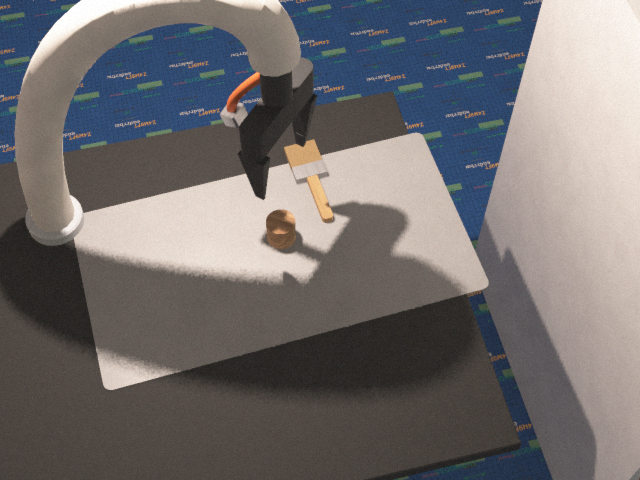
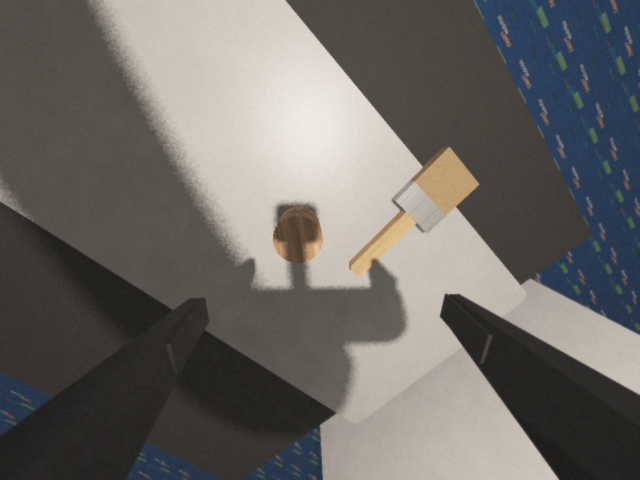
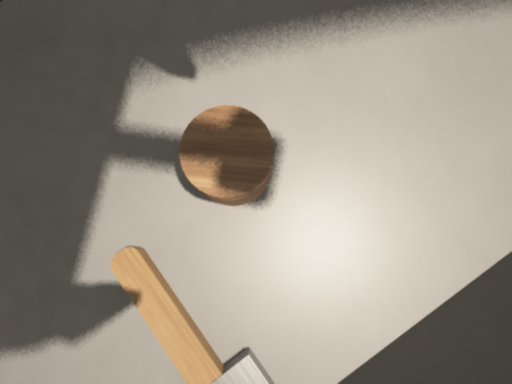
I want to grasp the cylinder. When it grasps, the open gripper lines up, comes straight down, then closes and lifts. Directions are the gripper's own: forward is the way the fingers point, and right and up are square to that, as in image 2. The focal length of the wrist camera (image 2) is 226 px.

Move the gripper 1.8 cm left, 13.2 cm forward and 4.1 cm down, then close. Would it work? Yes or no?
No

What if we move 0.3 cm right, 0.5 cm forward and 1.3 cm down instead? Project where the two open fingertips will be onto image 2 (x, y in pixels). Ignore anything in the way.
(222, 326) and (436, 321)

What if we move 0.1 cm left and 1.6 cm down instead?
(210, 338) and (433, 332)
